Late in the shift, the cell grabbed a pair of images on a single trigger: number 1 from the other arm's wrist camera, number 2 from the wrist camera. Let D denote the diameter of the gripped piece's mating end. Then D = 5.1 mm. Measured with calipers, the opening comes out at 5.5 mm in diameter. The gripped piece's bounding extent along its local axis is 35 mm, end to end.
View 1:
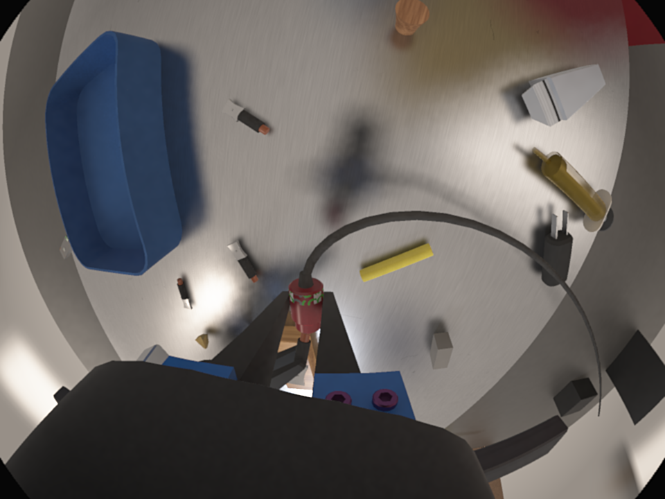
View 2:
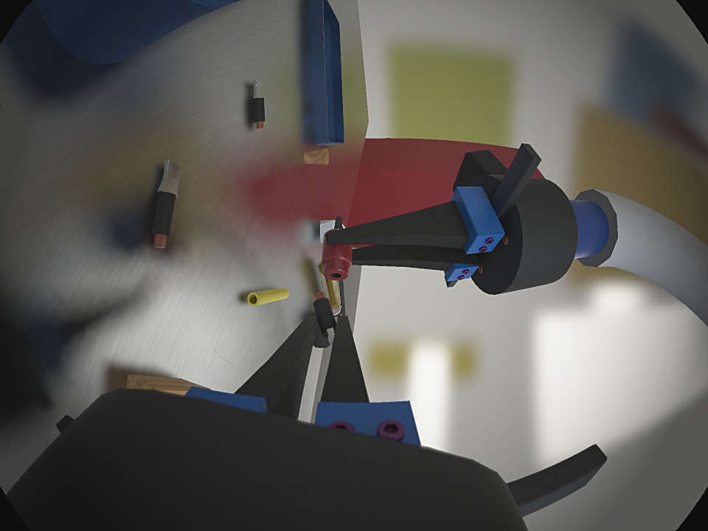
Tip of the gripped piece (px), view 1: (305, 332)
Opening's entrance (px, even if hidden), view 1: (308, 325)
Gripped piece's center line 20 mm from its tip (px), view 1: (300, 362)
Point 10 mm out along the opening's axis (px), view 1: (309, 339)
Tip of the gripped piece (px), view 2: (318, 294)
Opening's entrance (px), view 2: (335, 275)
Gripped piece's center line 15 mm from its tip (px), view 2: (326, 320)
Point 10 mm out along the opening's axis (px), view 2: (334, 294)
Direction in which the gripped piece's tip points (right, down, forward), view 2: [-0.31, -0.72, 0.62]
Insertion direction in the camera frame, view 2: [0.02, -0.88, 0.47]
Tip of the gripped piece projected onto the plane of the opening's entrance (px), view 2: (320, 273)
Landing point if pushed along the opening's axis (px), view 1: (304, 316)
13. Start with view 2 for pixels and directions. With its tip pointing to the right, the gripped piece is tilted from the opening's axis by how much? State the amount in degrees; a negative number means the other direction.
-18
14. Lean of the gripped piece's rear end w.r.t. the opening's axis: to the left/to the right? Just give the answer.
Right
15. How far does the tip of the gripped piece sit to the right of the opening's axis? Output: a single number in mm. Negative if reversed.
-7.8
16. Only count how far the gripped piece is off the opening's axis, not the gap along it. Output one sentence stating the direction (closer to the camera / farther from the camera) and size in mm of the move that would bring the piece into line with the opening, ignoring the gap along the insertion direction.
Move it 1.7 mm farther from the camera.
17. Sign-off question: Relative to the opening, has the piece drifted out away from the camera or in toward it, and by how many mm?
In toward the camera, 1.7 mm
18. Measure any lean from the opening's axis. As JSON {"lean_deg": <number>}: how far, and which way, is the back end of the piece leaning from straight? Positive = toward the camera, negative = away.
{"lean_deg": 15}
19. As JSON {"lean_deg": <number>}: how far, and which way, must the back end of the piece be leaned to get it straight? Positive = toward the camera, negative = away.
{"lean_deg": -15}
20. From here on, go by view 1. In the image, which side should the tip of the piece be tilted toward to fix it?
Left
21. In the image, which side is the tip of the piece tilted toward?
Right
